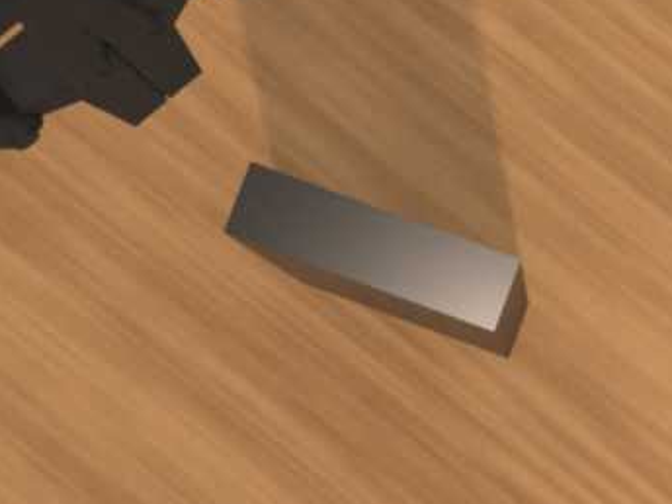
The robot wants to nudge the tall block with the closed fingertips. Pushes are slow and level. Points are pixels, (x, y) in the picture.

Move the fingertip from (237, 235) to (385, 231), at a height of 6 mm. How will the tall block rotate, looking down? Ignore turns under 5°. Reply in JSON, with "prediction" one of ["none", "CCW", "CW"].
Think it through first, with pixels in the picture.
In the picture, it goes mostly right.
The center of mass is at (396, 272). Projected to the push's height, it's at (413, 290).
The push's line passes above the center of mass.
Pushing right, above the center of mass, turns it clockwise.
Answer: {"prediction": "CW"}
